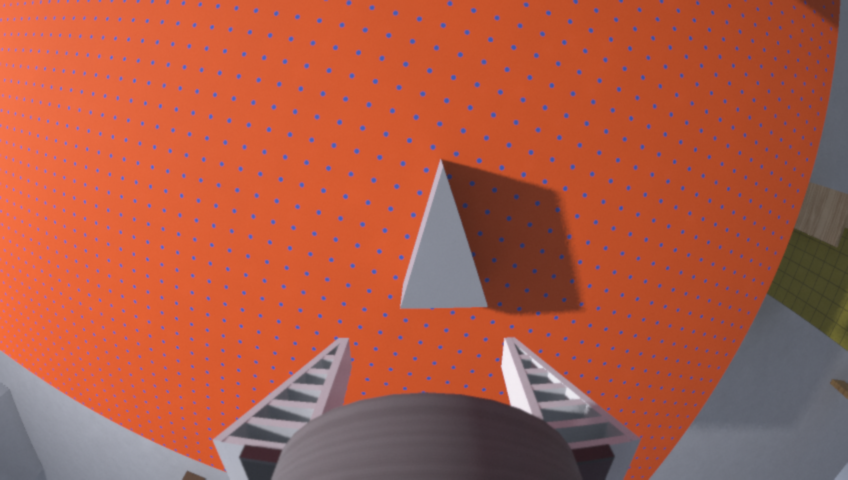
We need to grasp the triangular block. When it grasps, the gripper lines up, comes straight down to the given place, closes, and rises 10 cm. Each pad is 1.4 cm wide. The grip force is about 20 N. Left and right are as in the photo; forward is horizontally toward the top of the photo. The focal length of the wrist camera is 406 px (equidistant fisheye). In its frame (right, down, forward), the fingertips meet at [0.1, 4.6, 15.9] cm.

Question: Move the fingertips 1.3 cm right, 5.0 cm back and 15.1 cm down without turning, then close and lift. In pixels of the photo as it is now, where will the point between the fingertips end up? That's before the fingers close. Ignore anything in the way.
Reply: [442, 299]

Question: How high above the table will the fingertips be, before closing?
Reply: 1.6 cm

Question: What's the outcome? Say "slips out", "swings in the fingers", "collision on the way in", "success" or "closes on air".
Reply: collision on the way in

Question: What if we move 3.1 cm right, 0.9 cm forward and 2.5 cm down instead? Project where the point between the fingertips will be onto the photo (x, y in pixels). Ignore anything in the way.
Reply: [495, 306]

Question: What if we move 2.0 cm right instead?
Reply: [476, 353]

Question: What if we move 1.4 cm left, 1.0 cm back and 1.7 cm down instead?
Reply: [395, 351]

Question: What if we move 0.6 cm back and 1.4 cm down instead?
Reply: [426, 348]
